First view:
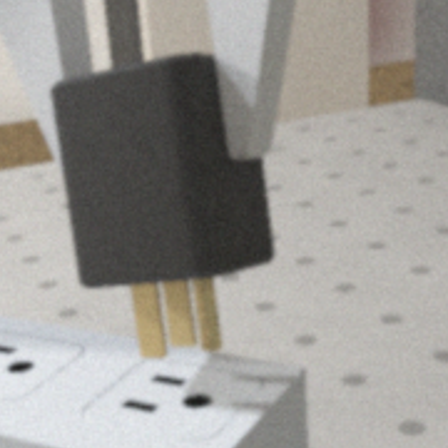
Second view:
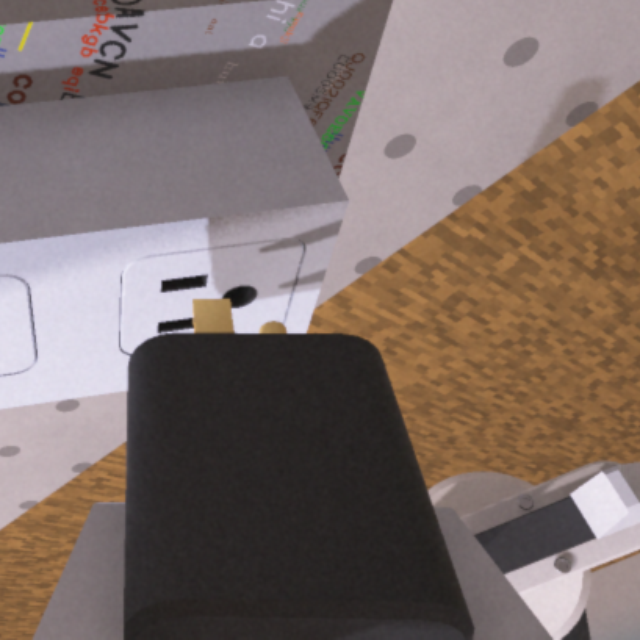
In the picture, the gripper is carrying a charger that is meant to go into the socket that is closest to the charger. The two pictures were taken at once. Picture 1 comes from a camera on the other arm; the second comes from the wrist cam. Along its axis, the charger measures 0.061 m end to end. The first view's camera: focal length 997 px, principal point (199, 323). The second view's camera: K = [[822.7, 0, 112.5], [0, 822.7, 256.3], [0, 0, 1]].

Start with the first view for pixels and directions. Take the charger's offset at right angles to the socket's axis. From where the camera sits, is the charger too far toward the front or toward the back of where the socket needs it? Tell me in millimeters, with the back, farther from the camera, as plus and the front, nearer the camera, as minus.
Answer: +2.3 mm
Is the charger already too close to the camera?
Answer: No
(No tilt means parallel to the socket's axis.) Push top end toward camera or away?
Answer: toward
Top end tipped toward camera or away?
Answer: away
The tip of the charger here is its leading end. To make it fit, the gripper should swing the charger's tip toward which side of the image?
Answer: Left
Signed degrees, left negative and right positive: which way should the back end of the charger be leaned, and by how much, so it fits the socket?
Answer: +2°
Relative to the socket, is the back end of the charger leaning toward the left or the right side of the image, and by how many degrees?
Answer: Toward the left side, 2 degrees
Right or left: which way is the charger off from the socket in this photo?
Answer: It's off to the right.
